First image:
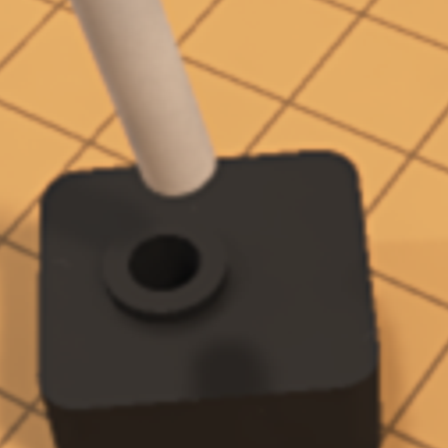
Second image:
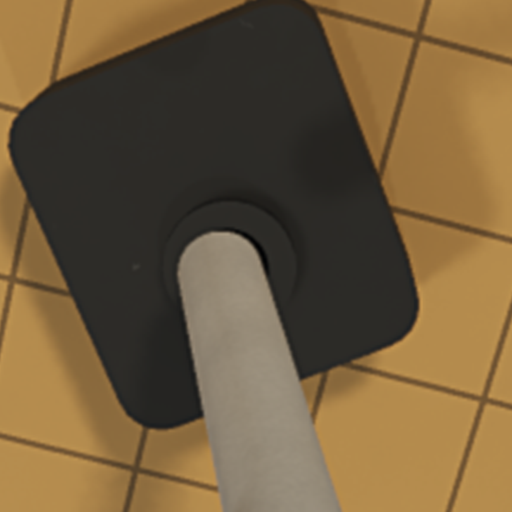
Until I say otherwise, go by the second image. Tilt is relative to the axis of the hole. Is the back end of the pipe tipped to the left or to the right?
right
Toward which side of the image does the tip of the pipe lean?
Left
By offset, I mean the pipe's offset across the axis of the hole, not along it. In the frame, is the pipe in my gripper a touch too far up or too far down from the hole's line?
up
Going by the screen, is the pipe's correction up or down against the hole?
The correction is down on the screen.
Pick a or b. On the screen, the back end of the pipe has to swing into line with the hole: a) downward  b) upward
b
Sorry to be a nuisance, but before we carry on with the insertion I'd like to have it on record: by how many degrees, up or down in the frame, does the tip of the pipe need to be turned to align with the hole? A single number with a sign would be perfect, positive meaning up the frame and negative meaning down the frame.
-5.5°
